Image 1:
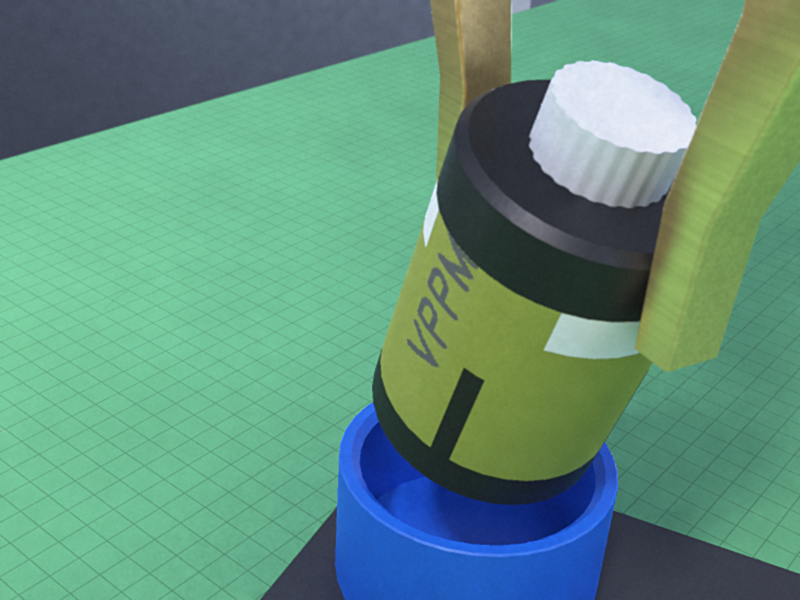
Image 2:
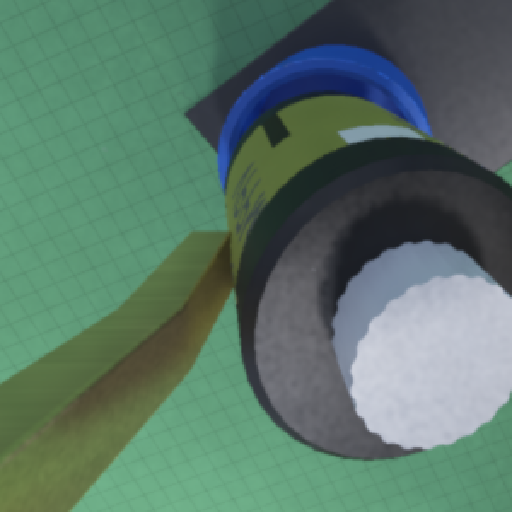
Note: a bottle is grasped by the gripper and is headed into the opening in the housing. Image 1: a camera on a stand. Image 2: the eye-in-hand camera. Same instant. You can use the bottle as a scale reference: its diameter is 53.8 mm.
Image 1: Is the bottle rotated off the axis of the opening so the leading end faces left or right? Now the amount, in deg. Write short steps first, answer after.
Leading end at (483,410)
50 mm back along its center line: (555,254)
If it were straight, that would be at (506,214)
The difference has a component of 52.1 px right
At about 4.96 px/mm, that's 52.1 / 4.96 = 10.5 mm
Its back end leans asin(10.5 / 50) = 12° that way, so its leading end points left
Answer: Left, 12 degrees
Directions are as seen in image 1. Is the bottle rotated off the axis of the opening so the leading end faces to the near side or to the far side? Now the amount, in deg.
Far side, 13 degrees
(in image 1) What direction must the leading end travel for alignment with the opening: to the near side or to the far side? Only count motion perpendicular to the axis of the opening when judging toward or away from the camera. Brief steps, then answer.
Image 1: leading end at (483,410), opening at (478,456)
Image 2: leading end at (324,184), opening at (327,167)
Let g be the gap along the axis, d the offset away from image 1's camera, and s the offset to the right in image 1
s ≈ 0.0 mm
In image 1 it looks 10.6 mm out along the axis: 0.79 g + 0.61 d = 10.6
In image 2 it looks 0.8 mm across the axis (right is positive): -0.96 d + 0.28 s = 0.8
Solving: g = 14.1 mm, d = -0.8 mm
Answer: Far side
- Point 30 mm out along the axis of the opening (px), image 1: (490,350)
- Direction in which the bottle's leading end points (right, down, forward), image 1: [-0.23, 0.69, 0.69]
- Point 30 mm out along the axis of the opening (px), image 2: (314,204)
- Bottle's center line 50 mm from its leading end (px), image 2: (373,258)
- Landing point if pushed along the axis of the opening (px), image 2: (329,168)
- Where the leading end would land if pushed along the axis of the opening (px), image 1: (477,458)
